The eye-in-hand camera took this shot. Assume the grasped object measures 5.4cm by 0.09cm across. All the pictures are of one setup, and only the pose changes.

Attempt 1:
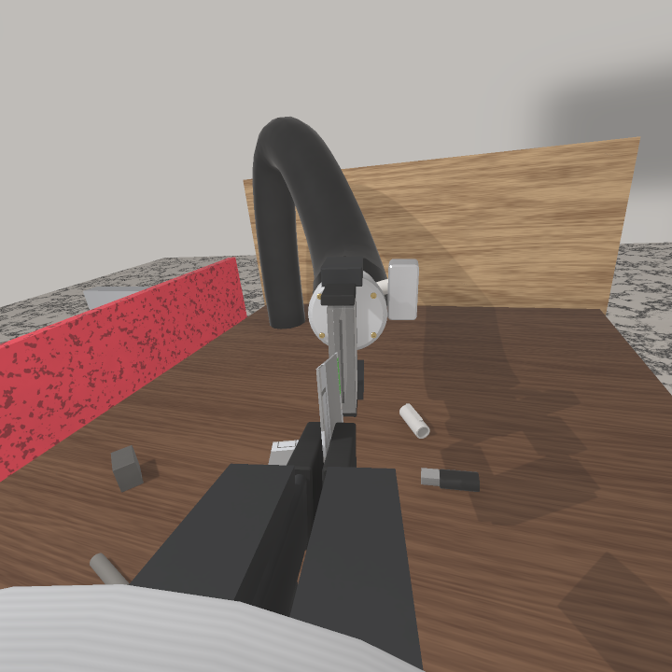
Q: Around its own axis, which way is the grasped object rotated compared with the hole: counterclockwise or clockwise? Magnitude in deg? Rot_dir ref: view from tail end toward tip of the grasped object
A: counterclockwise, 4°
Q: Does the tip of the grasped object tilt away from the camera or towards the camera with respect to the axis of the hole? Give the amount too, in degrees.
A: away, 21°
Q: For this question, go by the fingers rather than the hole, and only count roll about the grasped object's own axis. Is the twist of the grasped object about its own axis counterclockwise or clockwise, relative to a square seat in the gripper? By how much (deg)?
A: counterclockwise, 4°
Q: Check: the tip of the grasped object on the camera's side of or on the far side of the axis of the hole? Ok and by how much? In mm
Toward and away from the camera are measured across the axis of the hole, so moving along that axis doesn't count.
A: far side, 1.7 mm
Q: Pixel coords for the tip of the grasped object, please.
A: [341, 407]
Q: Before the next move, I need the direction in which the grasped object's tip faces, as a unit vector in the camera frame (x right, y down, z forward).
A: [0.06, -0.01, 1.00]

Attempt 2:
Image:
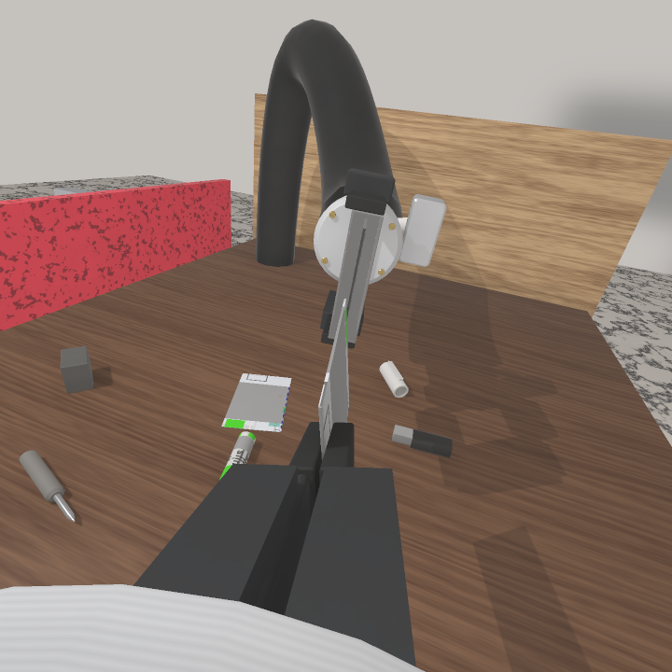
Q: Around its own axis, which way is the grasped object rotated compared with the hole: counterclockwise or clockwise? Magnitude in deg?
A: counterclockwise, 13°
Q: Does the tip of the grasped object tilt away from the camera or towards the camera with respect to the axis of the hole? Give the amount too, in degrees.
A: away, 3°
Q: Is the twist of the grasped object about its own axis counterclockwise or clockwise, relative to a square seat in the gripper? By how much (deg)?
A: 0°
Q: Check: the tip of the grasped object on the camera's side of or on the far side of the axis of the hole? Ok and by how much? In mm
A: far side, 25.3 mm
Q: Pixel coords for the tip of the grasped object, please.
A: [346, 354]
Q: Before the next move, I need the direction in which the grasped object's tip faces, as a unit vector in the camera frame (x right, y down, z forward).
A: [0.09, -0.38, 0.92]

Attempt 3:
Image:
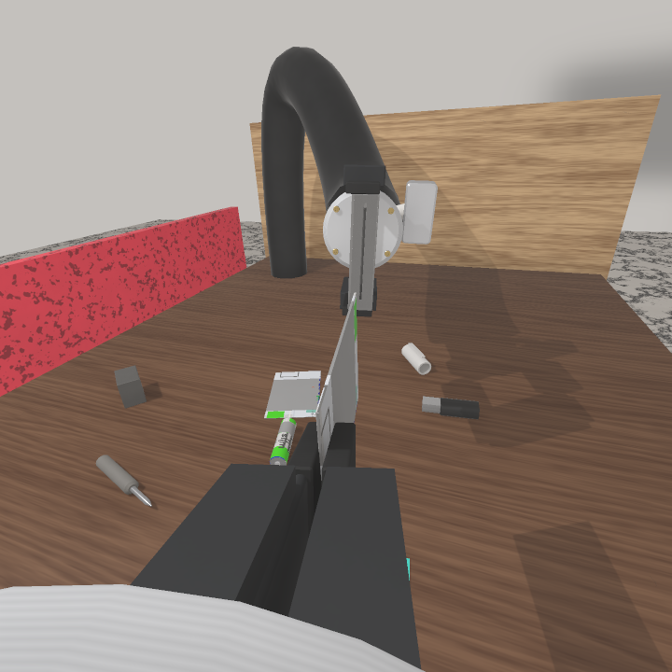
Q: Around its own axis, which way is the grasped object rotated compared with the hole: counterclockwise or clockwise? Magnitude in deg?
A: counterclockwise, 4°
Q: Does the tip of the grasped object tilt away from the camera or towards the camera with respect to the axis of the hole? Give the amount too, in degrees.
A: towards, 1°
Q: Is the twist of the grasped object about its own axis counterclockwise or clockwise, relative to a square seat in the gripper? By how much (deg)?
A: 0°
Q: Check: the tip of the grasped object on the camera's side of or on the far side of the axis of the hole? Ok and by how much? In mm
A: far side, 28.1 mm
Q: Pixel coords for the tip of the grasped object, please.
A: [356, 348]
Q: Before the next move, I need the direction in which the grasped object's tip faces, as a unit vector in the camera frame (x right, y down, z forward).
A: [0.15, -0.42, 0.89]

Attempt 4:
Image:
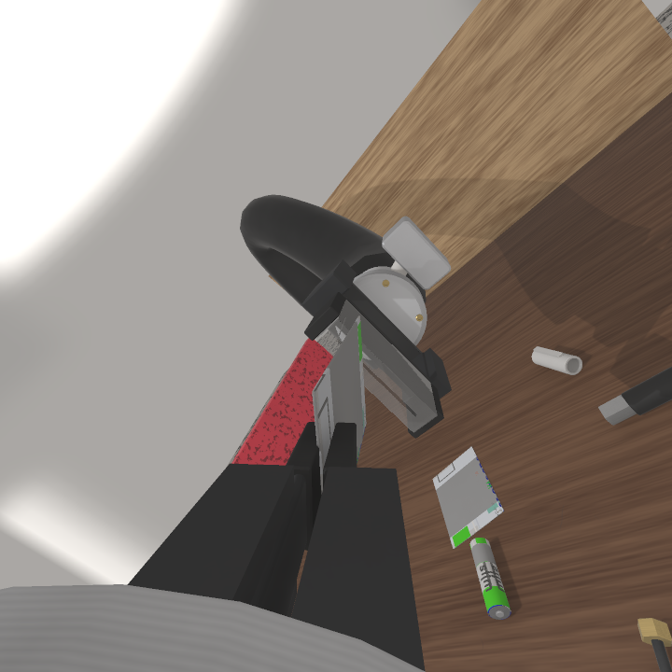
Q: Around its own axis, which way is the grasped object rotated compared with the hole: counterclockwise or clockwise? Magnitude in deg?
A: clockwise, 41°
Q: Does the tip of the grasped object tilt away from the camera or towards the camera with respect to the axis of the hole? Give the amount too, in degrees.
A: away, 5°
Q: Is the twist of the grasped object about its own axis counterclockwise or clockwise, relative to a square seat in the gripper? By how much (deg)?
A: counterclockwise, 3°
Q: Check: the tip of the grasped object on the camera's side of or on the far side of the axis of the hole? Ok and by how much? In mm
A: camera's side, 4.1 mm
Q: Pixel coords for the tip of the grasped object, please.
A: [362, 371]
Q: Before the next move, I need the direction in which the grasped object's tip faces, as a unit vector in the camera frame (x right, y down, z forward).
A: [0.19, -0.26, 0.95]

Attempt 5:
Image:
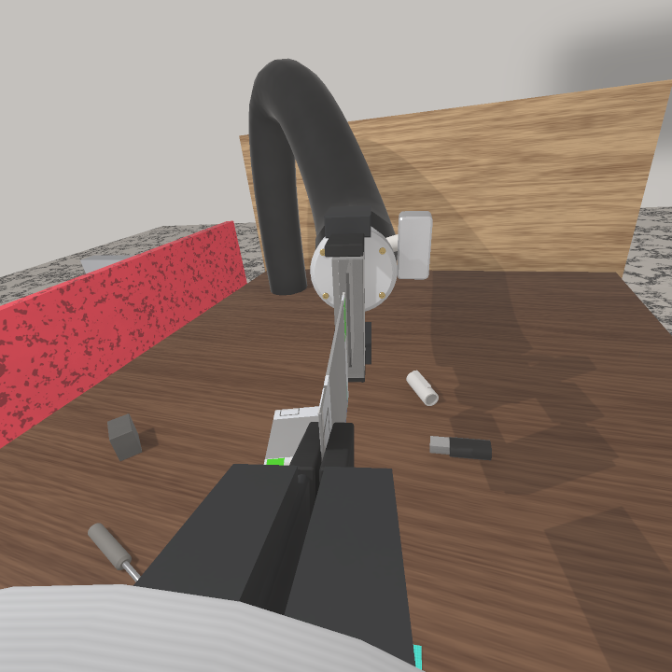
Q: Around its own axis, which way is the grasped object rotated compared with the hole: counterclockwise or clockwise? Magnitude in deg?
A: 0°
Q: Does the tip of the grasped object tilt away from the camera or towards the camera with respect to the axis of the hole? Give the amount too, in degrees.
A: 0°
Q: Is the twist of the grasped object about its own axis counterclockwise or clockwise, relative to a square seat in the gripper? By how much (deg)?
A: 0°
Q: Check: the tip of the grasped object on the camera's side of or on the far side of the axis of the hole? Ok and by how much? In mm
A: 0.0 mm
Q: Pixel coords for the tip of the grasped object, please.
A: [345, 347]
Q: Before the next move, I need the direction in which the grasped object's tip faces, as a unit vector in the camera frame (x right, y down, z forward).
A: [0.08, -0.43, 0.90]
